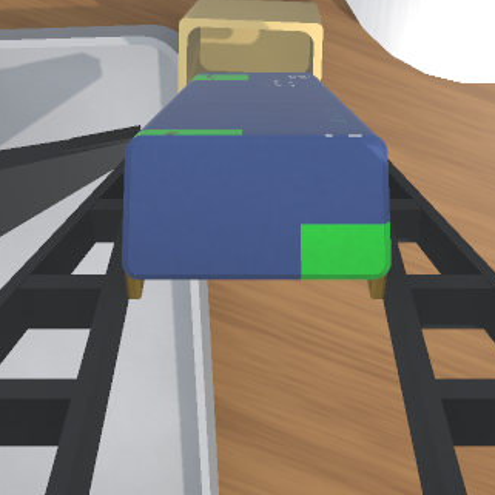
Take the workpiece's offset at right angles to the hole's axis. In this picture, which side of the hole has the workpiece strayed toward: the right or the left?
It has strayed toward the right.

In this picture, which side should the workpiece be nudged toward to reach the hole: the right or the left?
It should be nudged toward the left.

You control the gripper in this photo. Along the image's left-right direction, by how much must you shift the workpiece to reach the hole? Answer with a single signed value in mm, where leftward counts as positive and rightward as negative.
+3.5 mm

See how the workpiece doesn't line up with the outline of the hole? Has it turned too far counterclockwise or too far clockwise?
counterclockwise

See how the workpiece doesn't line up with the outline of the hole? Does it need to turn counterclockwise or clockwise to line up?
clockwise

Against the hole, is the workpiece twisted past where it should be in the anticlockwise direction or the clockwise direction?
anticlockwise

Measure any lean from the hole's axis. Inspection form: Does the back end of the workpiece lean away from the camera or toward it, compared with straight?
The back end leans 13° toward the camera.

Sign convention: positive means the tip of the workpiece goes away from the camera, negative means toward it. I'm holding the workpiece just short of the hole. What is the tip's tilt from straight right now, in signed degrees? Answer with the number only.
13

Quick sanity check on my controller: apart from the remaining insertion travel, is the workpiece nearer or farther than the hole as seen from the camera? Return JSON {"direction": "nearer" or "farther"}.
{"direction": "farther"}

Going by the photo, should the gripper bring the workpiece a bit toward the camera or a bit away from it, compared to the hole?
A bit toward the camera, 5.9 mm.

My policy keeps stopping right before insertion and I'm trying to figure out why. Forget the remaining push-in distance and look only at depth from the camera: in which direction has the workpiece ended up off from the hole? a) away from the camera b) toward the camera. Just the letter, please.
a
